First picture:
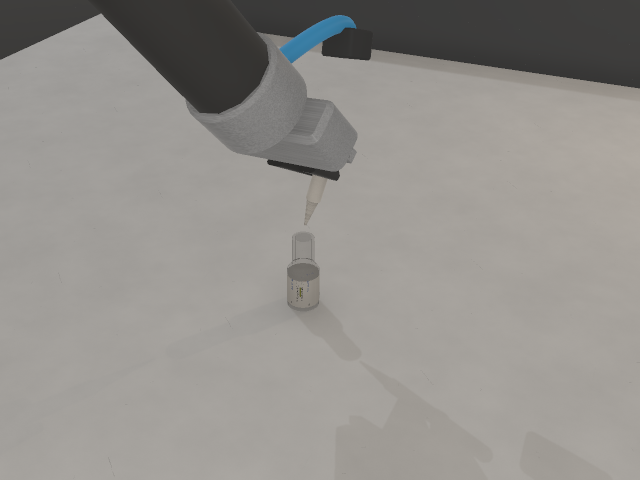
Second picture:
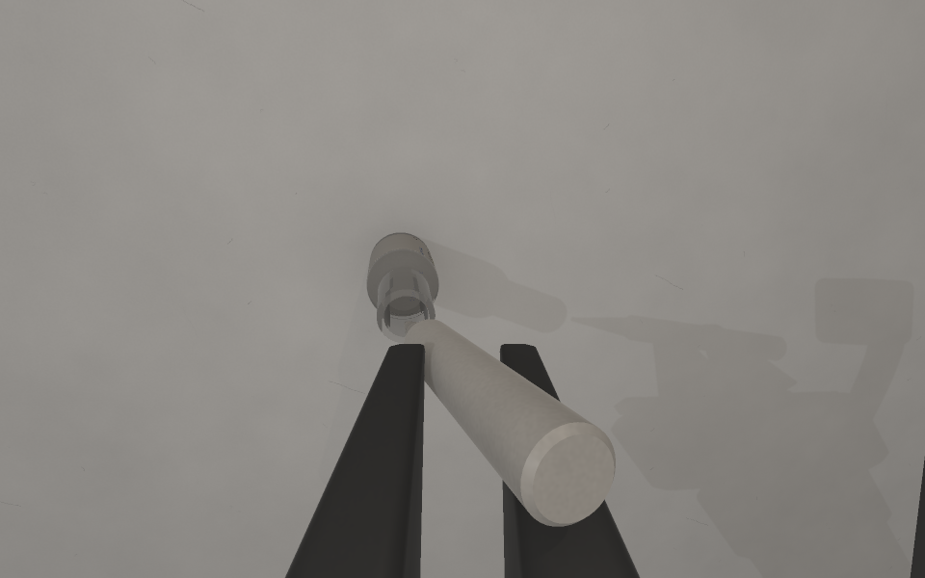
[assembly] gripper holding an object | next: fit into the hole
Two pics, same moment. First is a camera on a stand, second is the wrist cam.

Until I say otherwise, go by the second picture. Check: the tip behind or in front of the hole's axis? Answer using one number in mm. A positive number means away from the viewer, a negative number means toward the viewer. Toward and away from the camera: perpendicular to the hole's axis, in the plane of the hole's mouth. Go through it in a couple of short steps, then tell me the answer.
The second picture: tip at (407, 324), hole at (406, 316)
The first picture: tip at (305, 224), hole at (303, 237)
Let g be the gap along the axis, d the offset away from the second picture's camera, and s the offset to the right in the second picture
s ≈ 0.1 mm
In the second picture it looks 2.3 mm out along the axis: 0.38 g + 0.93 d = 2.3
In the first picture it looks 10.6 mm out along the axis: 0.85 g - 0.43 d - 0.31 s = 10.6
Solving: g = 11.4 mm, d = -2.2 mm
So: -2.2

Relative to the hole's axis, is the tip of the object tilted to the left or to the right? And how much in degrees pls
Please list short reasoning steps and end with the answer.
Tip at (407, 324)
50 mm back along its center line: (461, 374)
If it were straight, that would be at (417, 424)
The difference has a component of 48.7 px to the right
At about 5.09 px/mm, that's 48.7 / 5.09 = 9.6 mm
Its back end leans asin(9.6 / 50) = 11° that way, so its tip points to the left
So: 11° left

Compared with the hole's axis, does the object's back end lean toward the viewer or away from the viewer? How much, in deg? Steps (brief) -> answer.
Tip at (407, 324)
50 mm back along its center line: (461, 374)
If it were straight, that would be at (417, 424)
The difference has a component of 38.8 px toward the viewer
At about 4.39 px/mm, that's 38.8 / 4.39 = 8.8 mm
Its back end leans asin(8.8 / 50) = 10° that way, so its tip points away from the viewer
So: 10° toward

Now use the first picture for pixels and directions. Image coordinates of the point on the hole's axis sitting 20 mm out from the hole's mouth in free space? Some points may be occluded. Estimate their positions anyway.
(303, 216)

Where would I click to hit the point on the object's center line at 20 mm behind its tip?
(311, 204)

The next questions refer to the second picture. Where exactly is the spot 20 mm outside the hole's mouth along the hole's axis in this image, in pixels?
(408, 343)

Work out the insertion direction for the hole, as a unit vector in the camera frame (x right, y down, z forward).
[-0.15, -0.32, 0.93]

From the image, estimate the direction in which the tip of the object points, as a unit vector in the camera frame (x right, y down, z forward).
[-0.33, -0.12, 0.94]

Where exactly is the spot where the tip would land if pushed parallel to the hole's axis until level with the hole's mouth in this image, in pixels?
(406, 310)

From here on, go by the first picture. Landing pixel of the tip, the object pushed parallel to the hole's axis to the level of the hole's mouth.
(305, 236)
